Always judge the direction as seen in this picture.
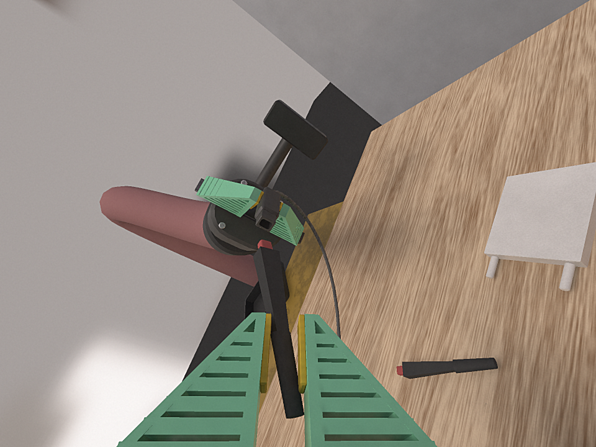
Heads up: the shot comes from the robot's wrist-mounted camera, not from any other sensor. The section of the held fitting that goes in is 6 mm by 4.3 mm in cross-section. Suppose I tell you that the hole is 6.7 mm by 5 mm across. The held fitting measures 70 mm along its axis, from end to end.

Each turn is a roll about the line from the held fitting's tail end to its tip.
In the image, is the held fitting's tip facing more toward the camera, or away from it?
Away
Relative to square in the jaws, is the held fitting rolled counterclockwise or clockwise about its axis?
Clockwise
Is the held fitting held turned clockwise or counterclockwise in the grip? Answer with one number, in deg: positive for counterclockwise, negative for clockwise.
-28
